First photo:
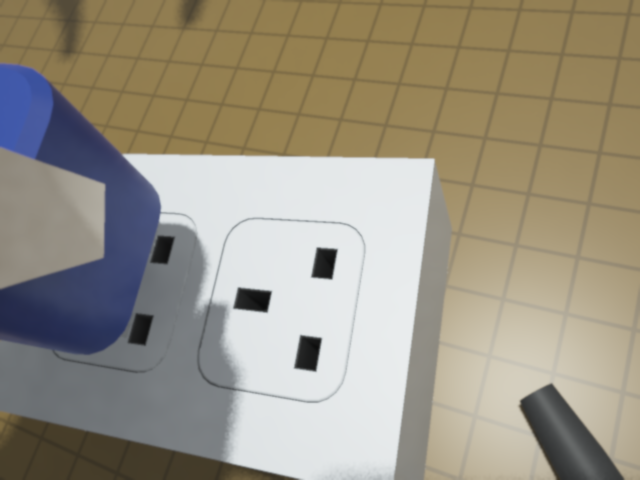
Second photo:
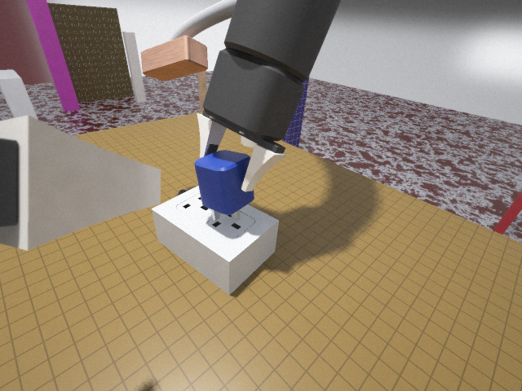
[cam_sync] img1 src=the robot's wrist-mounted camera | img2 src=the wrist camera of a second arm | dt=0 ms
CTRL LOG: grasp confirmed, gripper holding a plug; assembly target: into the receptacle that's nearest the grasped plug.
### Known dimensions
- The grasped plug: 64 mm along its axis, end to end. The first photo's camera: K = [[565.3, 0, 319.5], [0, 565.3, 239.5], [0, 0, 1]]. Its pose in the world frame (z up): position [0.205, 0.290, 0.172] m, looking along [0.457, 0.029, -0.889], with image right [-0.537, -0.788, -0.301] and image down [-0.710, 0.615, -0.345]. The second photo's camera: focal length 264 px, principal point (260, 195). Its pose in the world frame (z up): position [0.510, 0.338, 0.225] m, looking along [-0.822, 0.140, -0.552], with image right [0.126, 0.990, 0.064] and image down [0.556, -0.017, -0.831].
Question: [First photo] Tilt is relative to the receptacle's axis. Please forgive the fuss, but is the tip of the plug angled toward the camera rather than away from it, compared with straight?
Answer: No
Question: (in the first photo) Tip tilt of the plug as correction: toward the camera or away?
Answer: As correction, the tip should be tilted 9° toward the camera.
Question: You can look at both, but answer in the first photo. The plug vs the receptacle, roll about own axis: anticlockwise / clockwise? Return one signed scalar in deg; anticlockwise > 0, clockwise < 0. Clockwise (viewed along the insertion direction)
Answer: -1
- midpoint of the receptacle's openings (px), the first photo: (122, 285)
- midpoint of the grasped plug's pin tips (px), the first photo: (103, 276)
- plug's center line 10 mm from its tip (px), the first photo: (82, 265)
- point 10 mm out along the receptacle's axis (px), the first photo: (98, 274)
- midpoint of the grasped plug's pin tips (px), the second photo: (230, 216)
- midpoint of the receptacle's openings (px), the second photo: (230, 223)
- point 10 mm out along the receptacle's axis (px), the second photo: (230, 215)
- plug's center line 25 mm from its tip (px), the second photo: (227, 195)
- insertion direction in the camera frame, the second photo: [-0.06, 0.83, 0.55]
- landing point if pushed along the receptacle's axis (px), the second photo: (230, 222)
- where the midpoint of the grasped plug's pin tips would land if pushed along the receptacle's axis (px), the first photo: (122, 285)
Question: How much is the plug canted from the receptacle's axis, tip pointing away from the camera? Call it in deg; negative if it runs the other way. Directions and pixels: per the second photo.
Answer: -6
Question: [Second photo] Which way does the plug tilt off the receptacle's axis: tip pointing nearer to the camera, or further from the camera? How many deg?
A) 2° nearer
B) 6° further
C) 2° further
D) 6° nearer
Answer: D
